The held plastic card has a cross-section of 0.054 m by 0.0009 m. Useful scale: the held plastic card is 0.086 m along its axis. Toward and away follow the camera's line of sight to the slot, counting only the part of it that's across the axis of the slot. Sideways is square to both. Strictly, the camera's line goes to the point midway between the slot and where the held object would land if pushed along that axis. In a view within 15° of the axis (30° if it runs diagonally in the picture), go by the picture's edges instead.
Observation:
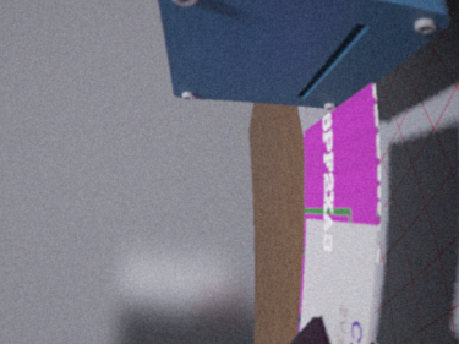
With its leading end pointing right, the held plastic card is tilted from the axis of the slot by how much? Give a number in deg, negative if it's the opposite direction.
-2
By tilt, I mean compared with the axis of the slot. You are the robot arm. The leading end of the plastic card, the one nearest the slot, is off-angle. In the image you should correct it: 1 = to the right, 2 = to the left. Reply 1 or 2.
1
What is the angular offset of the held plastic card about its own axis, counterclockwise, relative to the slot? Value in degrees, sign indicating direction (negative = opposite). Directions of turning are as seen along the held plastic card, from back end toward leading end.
0
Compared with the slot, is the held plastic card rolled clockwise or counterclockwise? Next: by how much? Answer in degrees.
0°
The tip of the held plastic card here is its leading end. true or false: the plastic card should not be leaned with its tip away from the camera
false
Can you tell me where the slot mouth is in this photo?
[325, 69]
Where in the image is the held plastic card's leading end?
[331, 112]
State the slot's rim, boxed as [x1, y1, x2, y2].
[297, 25, 366, 97]
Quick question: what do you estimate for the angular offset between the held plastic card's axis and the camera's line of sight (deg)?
77°
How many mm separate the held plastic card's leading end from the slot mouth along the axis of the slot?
12.2 mm
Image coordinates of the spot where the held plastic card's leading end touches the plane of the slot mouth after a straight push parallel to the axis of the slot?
[329, 69]
